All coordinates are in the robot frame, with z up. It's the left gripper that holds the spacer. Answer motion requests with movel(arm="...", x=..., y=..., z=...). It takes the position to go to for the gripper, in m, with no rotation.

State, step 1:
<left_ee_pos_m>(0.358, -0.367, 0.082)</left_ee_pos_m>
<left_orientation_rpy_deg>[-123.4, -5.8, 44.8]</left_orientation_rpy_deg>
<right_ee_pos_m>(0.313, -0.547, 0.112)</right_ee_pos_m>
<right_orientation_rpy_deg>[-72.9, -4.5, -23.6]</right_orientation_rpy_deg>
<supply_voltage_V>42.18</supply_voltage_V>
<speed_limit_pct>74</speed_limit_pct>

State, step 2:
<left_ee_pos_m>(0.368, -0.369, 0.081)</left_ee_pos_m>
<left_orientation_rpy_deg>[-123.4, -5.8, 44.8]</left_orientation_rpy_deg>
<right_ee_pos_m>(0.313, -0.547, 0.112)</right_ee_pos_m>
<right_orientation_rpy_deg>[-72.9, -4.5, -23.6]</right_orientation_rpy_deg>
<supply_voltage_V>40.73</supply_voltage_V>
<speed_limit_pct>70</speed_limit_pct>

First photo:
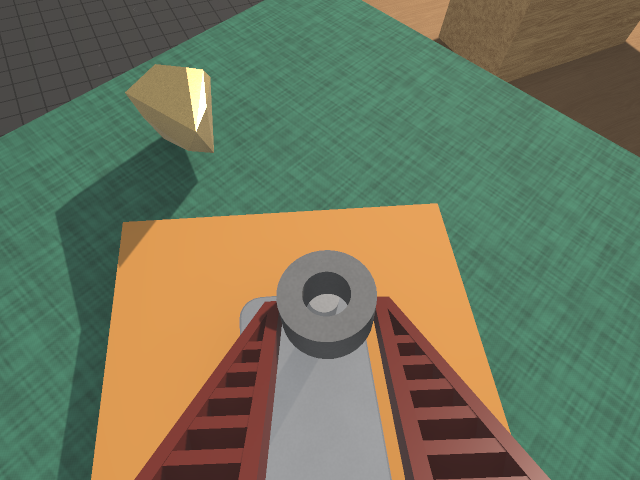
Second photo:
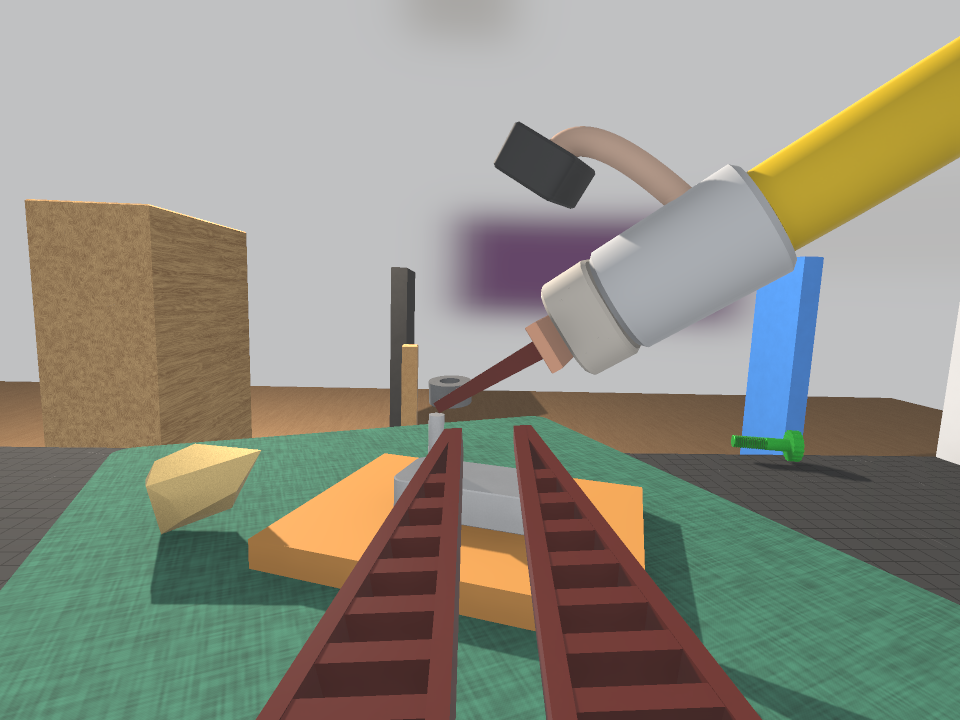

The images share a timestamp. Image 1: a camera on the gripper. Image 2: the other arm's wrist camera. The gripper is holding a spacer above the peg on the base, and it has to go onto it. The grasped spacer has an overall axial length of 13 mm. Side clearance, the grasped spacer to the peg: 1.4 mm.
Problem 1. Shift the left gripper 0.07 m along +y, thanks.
movel(arm="left", x=0.368, y=-0.299, z=0.081)
